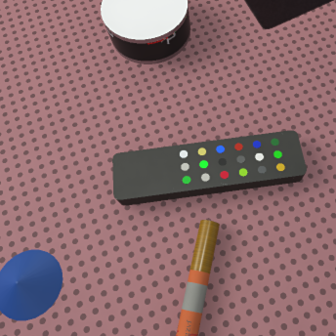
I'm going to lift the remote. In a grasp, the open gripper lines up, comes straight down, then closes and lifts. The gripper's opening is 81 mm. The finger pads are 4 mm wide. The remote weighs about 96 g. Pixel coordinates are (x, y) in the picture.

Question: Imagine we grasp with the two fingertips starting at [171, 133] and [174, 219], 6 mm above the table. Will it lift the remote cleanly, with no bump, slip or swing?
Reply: Yes.
